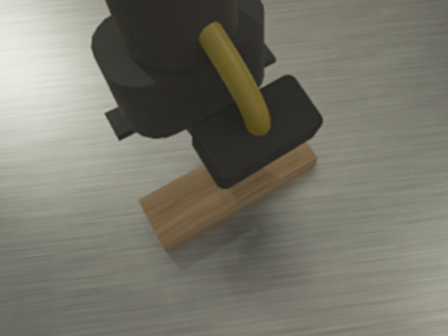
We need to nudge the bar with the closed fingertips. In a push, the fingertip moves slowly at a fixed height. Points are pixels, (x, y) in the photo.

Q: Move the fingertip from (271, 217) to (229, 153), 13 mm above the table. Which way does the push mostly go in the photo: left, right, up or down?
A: up

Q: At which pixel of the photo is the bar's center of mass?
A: (230, 182)

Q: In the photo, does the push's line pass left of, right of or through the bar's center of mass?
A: Right of it

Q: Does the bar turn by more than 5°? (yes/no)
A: yes
